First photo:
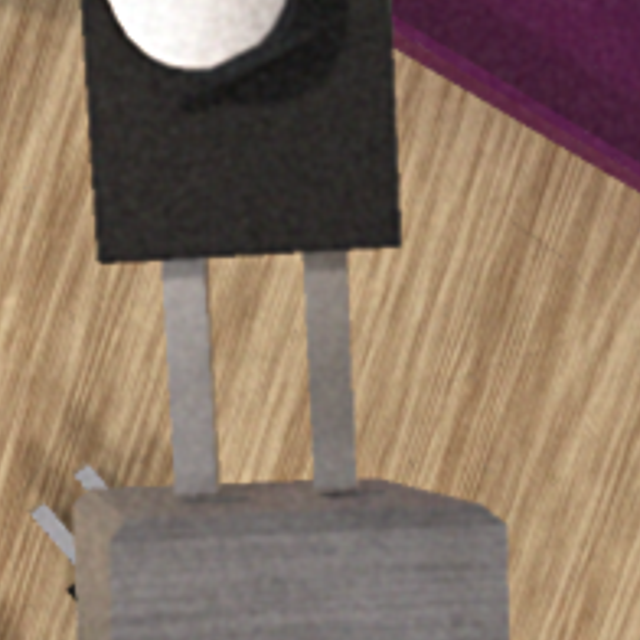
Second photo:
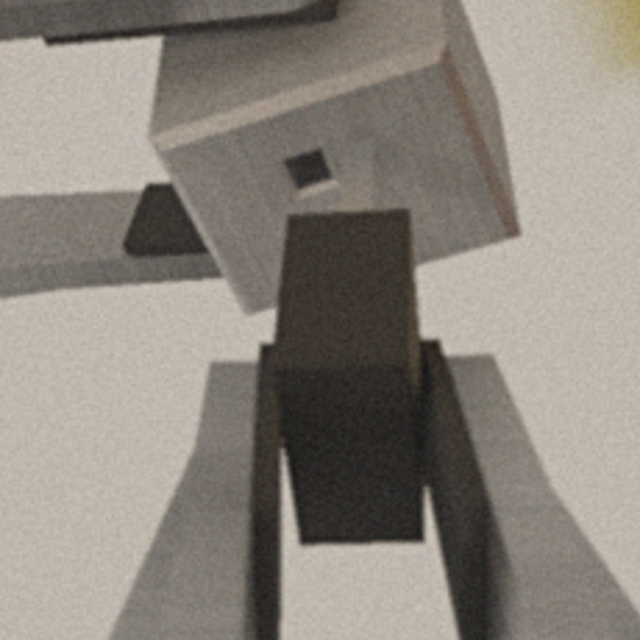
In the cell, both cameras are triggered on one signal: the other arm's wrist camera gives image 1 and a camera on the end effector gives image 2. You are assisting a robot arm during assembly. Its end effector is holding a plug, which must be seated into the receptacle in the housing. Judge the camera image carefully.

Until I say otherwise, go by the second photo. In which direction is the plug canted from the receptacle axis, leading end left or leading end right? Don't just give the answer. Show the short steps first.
Leading end at (364, 193)
30 mm back along its center line: (355, 361)
If it were straight, that would be at (372, 365)
The difference has a component of 16.1 px left
At about 9.54 px/mm, that's 16.1 / 9.54 = 1.7 mm
Its rear end leans asin(1.7 / 30) = 3° that way, so its leading end points right
=> right
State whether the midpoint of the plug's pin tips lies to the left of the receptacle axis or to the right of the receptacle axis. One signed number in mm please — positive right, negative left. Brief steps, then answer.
Leading end at (364, 193), receptacle at (327, 210)
Gap along the axis ≈ 0.4 mm
Pushed straight in, it lands at (364, 191)
Its miss has a component of 37.9 px right
Scale that way ≈ 8.25 px/mm
Offset = 37.9 / 8.25 = 4.6 mm
=> 4.6
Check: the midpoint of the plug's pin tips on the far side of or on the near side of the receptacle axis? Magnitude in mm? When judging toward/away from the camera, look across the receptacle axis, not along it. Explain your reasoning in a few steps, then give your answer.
The second photo: leading end at (364, 193), receptacle at (327, 210)
The first photo: leading end at (267, 488), receptacle at (290, 496)
Let g be the gap along the axis, d the offset away from the second photo's camera, and s the offset to the right in the second photo
s ≈ 4.6 mm
In the second photo it looks -1.9 mm out along the axis: 0.61 g + 0.79 d - 0.02 s = -1.9
In the first photo it looks 0.8 mm out along the axis: 1.0 g - 0.01 d + 0.08 s = 0.8
Solving: g = 0.4 mm, d = -2.6 mm
=> near side, 2.6 mm
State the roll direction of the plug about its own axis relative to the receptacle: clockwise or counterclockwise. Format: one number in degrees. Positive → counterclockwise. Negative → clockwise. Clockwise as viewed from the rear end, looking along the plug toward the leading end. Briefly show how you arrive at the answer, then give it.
Across its leading end, its midline runs from (349, 194) to (379, 193)
Matched to the receptacle, that would run from (350, 197) to (378, 190)
So it's rolled about 15° clockwise
=> -15
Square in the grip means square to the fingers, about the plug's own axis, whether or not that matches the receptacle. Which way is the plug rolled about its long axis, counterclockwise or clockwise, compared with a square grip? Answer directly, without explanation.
counterclockwise
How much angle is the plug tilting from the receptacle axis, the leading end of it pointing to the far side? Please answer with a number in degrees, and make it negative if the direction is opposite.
1
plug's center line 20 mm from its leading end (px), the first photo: (254, 255)
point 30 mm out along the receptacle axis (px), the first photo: (280, 135)
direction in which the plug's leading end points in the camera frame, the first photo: [0.06, 0.99, 0.12]
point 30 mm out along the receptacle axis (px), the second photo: (329, 382)
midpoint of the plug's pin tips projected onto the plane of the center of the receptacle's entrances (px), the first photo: (267, 493)
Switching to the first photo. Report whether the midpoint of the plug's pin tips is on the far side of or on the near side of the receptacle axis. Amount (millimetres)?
far side, 4.9 mm
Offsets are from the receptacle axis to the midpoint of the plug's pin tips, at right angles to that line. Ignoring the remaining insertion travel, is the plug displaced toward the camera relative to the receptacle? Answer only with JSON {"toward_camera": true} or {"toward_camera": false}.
{"toward_camera": false}
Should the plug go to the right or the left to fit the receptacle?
It should go to the right.
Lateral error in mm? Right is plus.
-2.0 mm
